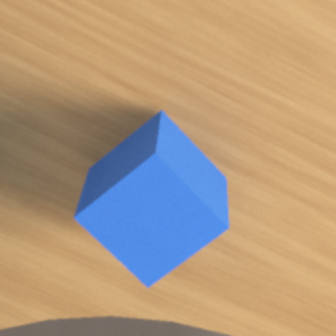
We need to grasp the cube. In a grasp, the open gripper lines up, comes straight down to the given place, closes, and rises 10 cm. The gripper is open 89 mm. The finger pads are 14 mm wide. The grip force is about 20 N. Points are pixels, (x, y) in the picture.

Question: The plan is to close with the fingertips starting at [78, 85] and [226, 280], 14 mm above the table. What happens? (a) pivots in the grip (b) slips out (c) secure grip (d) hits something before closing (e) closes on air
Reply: c
